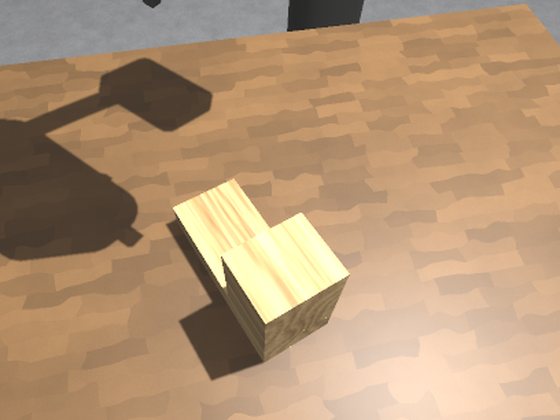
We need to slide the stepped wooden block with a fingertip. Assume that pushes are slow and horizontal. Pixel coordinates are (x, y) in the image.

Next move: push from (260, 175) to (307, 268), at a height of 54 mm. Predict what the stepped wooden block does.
It slides, and turns clockwise by about 25° (seen from above).

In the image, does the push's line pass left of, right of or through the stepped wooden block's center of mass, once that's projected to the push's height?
Right of it
